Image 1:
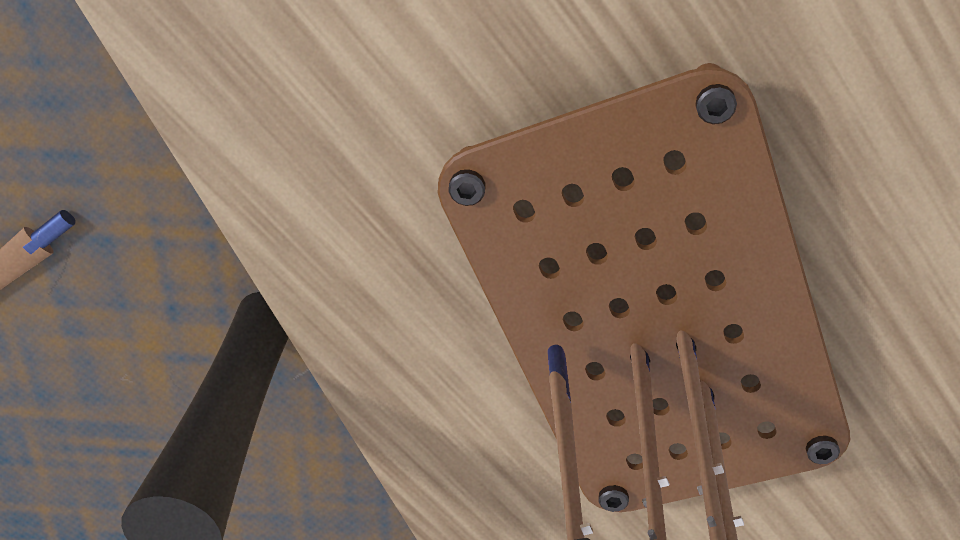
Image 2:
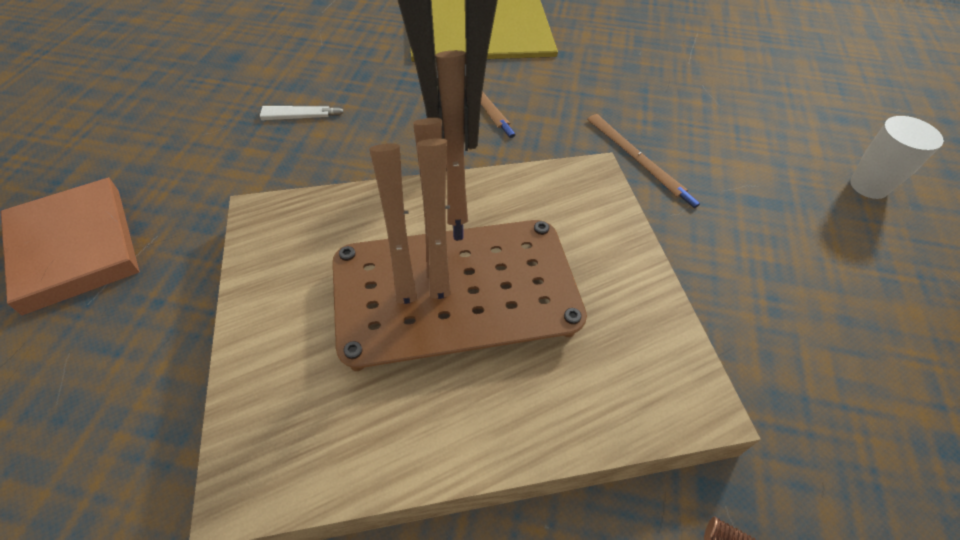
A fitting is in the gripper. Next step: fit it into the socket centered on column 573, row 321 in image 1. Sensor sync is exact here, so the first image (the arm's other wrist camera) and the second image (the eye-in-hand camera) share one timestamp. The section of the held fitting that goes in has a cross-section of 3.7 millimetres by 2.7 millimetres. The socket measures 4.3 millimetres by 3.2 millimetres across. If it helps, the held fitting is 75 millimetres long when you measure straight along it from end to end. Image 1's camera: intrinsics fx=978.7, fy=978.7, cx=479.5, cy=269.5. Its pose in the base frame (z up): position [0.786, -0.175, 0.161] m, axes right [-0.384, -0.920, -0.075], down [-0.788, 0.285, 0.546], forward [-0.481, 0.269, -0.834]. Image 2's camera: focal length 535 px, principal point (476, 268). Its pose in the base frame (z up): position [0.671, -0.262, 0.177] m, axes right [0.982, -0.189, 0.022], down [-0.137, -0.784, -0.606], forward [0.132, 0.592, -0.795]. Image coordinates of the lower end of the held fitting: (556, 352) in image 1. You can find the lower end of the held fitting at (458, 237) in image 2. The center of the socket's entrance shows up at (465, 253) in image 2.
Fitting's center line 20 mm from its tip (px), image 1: (565, 434)
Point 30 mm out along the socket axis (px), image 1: (574, 443)
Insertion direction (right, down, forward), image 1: [0.07, -0.55, 0.83]
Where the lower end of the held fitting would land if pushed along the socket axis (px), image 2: (458, 246)
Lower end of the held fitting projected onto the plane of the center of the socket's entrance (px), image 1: (556, 335)

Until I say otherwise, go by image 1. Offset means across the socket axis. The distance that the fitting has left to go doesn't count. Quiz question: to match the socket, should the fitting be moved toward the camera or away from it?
Toward it

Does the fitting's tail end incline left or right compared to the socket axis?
Right

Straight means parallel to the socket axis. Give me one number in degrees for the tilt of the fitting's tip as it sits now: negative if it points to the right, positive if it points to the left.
+4°

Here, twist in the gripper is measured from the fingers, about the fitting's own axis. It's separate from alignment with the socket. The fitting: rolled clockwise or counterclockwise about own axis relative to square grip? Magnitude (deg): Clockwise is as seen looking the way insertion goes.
6° counterclockwise

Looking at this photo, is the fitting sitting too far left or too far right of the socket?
It's sitting too far left.

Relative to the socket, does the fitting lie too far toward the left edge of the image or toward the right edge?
It lies too far toward the left edge.

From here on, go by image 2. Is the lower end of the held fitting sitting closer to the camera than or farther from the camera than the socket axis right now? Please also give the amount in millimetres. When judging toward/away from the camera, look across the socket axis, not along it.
3.3 mm farther

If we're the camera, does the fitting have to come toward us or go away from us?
toward us

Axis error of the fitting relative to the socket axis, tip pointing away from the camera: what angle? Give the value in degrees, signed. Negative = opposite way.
4

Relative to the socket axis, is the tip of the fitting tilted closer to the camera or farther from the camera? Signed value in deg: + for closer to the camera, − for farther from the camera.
-4

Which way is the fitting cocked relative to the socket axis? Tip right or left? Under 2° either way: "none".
none

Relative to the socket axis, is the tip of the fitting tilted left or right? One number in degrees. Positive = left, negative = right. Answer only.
-1
